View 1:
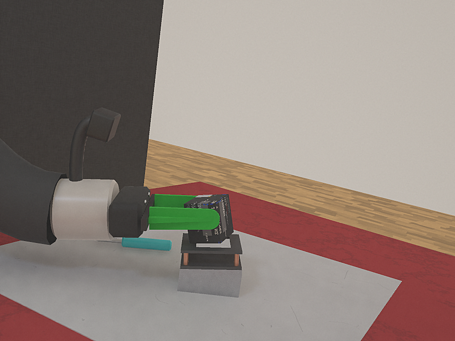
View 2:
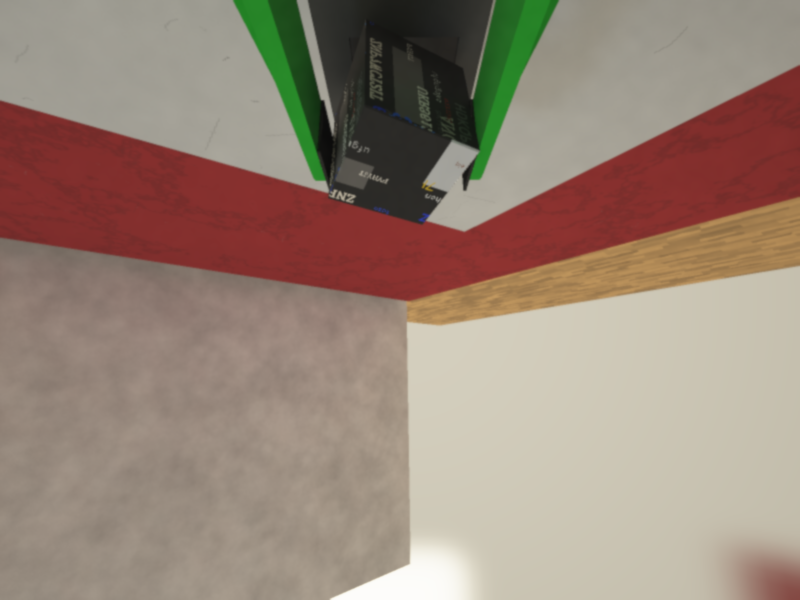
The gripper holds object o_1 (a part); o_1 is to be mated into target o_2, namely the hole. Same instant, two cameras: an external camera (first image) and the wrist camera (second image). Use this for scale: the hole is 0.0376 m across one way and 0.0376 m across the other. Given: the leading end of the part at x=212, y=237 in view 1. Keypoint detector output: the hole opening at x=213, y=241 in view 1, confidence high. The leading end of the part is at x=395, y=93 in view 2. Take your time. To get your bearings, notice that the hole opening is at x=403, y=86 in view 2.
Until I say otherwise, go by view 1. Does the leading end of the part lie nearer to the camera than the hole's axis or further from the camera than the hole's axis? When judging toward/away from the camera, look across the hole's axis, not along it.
nearer

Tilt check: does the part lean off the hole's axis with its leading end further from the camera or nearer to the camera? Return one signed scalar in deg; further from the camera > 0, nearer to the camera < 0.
-1

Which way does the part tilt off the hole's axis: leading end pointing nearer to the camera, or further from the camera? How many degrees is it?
1° nearer

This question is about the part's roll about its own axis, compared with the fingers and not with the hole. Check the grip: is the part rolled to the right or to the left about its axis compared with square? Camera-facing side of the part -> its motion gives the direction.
left

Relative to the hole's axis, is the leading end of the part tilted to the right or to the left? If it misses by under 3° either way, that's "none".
right

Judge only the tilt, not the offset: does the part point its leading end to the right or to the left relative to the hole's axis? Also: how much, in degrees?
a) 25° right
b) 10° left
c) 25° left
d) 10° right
d

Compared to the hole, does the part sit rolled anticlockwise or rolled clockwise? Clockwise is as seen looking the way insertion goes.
clockwise

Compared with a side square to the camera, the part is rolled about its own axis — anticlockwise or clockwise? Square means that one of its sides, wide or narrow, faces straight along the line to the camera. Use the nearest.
clockwise
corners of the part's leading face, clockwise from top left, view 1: x=190, y=243, x=204, y=232, x=233, y=232, x=220, y=243
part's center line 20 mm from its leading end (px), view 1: x=209, y=220
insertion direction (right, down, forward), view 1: [-0.04, 0.98, 0.19]
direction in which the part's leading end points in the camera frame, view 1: [0.13, 0.98, 0.17]
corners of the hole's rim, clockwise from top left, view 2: x=348, y=37, x=459, y=37, x=445, y=124, x=360, y=124
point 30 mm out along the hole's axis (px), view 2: x=404, y=149
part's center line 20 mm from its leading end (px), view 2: x=396, y=127
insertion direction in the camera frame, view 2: [-0.01, -0.95, 0.31]
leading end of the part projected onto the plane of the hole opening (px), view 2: x=395, y=82
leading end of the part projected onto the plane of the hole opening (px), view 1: x=211, y=242

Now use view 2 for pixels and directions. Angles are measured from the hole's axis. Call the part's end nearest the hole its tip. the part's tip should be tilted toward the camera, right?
yes

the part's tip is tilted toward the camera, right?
no
